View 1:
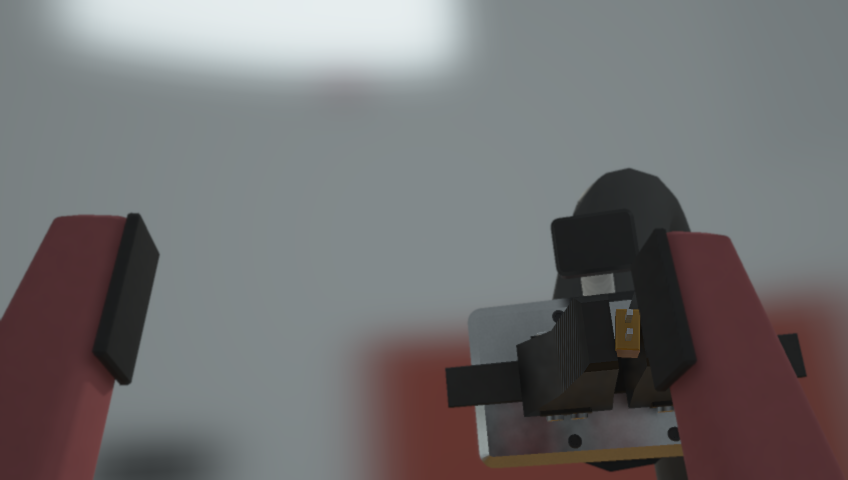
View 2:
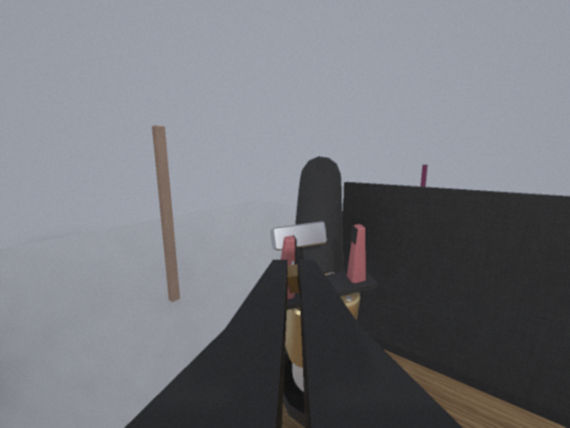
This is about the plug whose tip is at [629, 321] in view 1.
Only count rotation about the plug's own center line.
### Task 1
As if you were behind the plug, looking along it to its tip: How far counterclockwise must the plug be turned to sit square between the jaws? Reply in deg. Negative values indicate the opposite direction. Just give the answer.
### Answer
-8.6
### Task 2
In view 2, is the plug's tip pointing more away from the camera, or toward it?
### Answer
Away
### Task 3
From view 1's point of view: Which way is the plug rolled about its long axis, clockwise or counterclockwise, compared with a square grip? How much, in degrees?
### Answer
8.6° clockwise
